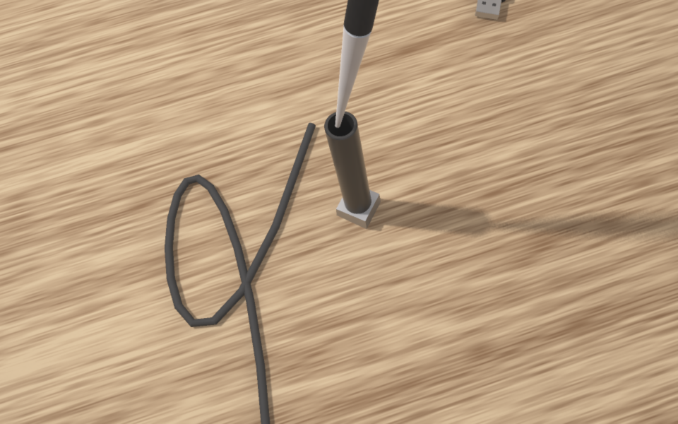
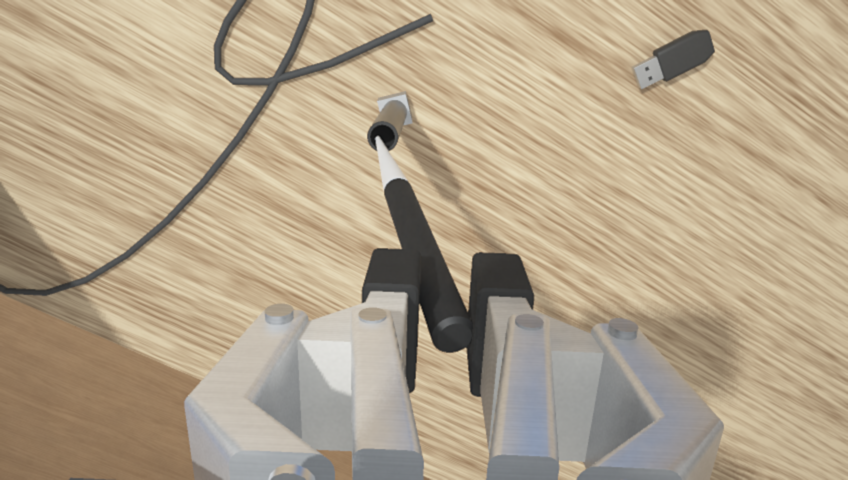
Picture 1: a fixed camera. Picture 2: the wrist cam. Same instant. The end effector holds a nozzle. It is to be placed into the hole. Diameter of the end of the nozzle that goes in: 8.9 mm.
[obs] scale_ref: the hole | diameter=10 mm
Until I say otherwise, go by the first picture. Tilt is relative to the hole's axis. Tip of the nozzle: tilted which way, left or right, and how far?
14.1° to the left

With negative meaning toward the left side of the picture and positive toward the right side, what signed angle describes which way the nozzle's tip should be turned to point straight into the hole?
+14.1°

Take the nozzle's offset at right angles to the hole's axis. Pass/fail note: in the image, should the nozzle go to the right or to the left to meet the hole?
To the right

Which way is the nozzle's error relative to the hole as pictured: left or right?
Left

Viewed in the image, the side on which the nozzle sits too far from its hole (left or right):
Left

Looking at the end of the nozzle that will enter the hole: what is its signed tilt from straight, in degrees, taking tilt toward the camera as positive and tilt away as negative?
2.0°

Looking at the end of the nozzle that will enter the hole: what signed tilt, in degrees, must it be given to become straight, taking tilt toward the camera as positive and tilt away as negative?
-2.0°

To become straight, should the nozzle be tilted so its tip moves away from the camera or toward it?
It should be tilted so its tip moves away from the camera.

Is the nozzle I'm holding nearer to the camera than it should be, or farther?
It's nearer than it should be.
